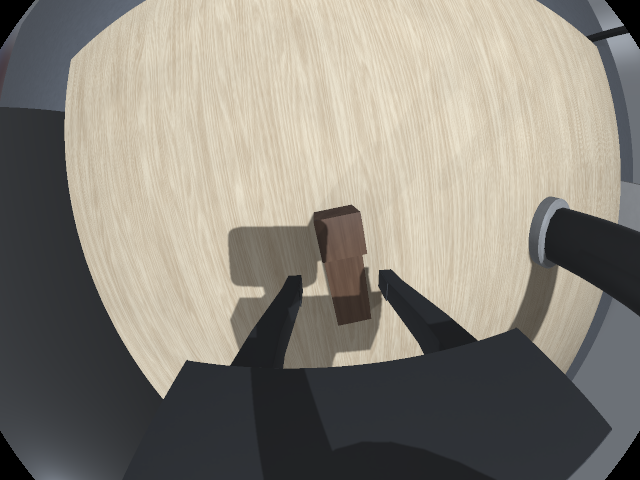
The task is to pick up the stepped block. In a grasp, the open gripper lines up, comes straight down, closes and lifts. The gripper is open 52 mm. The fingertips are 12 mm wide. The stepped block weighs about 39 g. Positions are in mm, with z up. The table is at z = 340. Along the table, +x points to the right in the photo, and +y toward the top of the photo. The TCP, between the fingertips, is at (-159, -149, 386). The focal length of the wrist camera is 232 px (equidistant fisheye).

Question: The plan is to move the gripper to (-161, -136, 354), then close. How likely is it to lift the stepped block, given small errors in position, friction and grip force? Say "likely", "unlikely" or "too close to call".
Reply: likely

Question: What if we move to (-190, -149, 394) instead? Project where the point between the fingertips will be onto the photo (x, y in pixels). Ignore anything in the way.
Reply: (294, 286)

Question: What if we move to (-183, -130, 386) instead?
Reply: (304, 254)
